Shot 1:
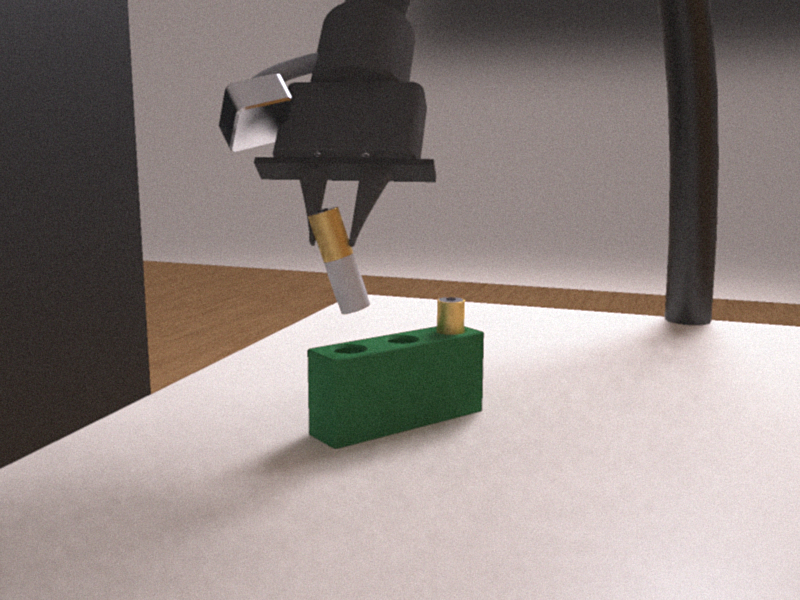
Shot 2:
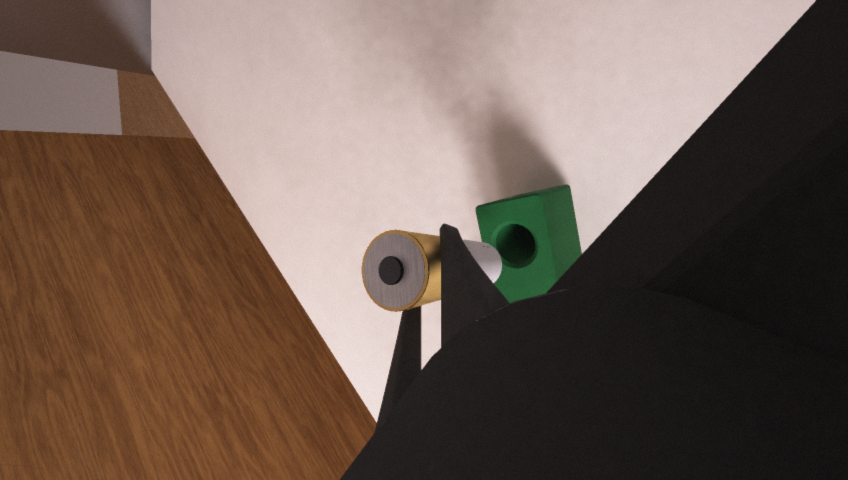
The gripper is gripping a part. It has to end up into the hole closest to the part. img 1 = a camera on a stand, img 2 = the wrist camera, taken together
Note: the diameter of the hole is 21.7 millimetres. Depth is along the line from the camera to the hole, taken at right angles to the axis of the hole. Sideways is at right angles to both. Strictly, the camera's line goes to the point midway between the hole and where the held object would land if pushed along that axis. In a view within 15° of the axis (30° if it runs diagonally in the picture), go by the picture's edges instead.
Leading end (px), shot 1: [356, 309]
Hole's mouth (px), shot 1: [349, 348]
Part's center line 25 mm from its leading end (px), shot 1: [344, 274]
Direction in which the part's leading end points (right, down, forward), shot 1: [0.30, 0.93, 0.18]
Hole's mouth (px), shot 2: [513, 244]
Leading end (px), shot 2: [479, 264]
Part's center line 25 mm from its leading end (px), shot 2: [459, 265]
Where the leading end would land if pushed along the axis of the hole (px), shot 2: [504, 249]
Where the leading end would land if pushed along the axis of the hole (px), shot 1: [356, 350]

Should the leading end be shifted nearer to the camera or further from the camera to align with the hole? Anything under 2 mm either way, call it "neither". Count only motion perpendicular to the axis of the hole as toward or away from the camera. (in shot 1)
Further

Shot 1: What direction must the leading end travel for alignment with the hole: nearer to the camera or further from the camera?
Further

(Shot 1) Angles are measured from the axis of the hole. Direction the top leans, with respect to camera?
Away from the camera.

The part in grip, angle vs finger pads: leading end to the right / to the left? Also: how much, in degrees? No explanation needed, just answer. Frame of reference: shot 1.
18 degrees right

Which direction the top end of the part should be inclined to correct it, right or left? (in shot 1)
It should be inclined to the right.
